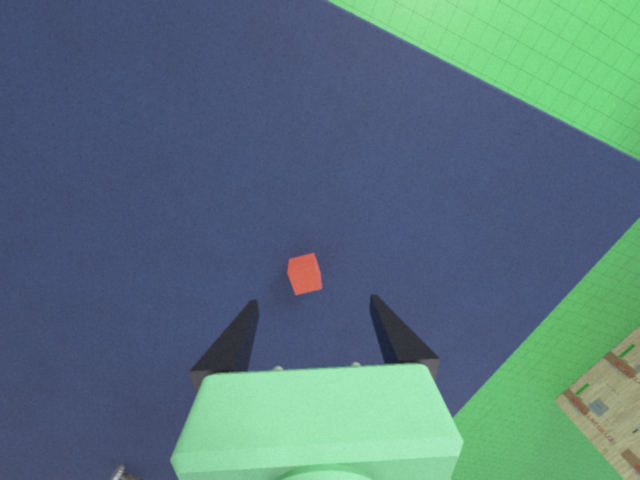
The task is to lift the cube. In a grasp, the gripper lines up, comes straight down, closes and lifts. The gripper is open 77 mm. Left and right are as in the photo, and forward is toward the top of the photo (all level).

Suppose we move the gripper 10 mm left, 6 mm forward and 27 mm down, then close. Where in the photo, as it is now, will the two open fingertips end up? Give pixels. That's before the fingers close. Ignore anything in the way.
(250, 278) and (349, 274)

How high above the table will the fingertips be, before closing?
35 mm

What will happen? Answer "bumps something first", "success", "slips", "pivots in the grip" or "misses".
misses

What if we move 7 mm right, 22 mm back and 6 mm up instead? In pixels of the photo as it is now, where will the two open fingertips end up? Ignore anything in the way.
(270, 337) and (379, 332)

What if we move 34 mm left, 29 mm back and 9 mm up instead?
(210, 351) and (321, 345)

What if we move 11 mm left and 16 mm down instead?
(247, 293) and (351, 289)

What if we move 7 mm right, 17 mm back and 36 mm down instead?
(276, 295) and (366, 291)
